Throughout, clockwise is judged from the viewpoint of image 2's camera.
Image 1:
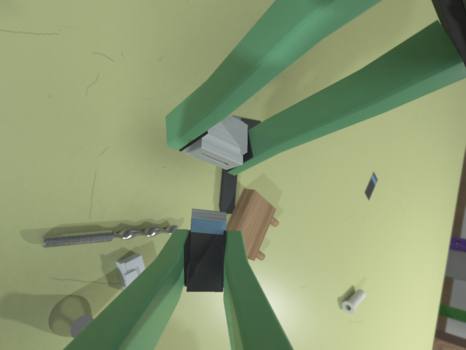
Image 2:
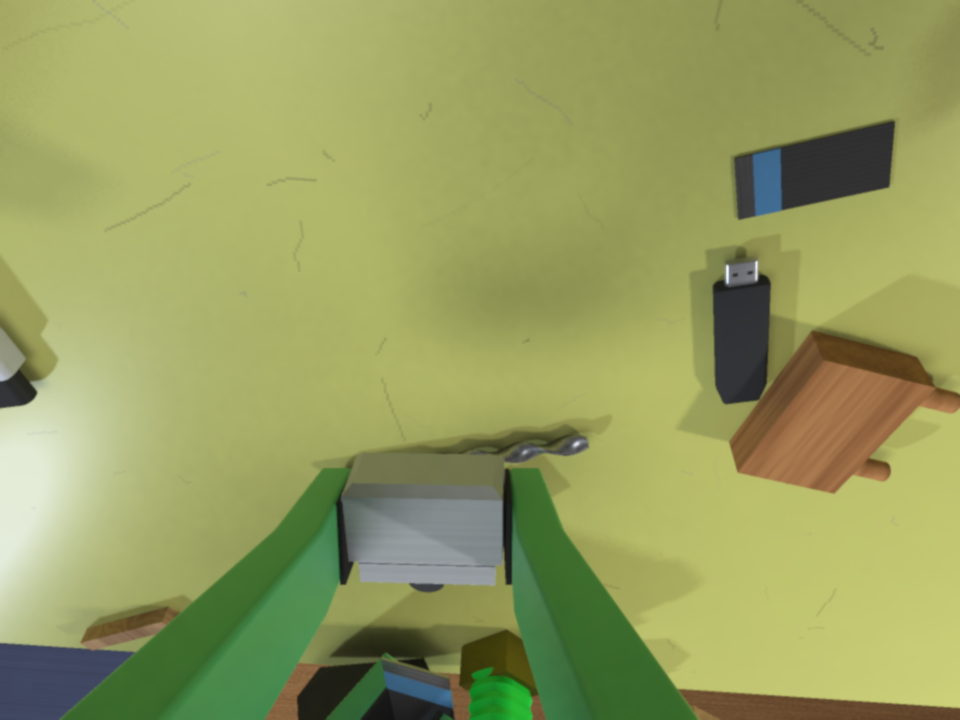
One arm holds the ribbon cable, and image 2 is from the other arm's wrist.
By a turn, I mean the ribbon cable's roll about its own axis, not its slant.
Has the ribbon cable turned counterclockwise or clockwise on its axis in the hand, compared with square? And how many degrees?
counterclockwise, 28°
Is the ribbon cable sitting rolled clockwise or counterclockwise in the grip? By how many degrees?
counterclockwise, 28°
